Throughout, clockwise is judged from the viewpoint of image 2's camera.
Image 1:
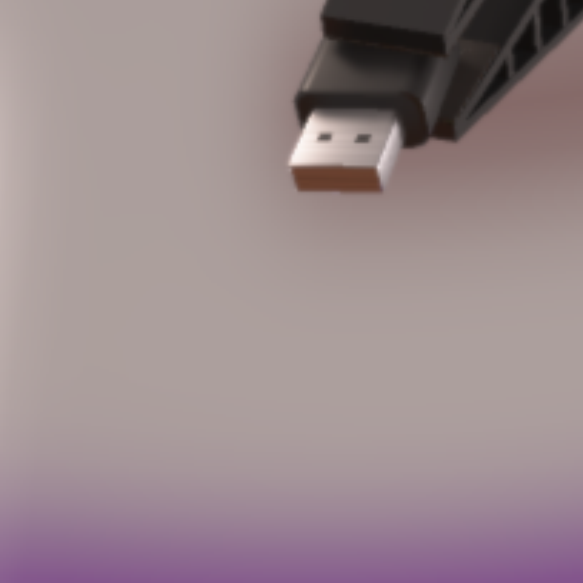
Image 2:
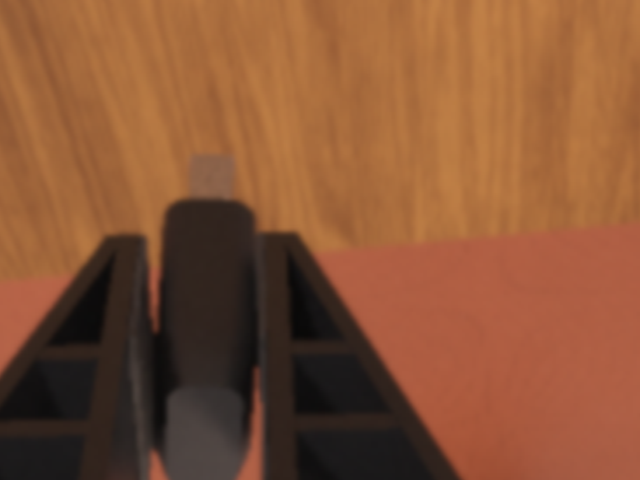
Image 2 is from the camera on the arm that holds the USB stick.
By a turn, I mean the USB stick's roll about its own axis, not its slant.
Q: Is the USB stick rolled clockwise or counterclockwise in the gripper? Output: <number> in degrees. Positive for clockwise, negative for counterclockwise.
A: 4
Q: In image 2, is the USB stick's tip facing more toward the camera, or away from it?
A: Away
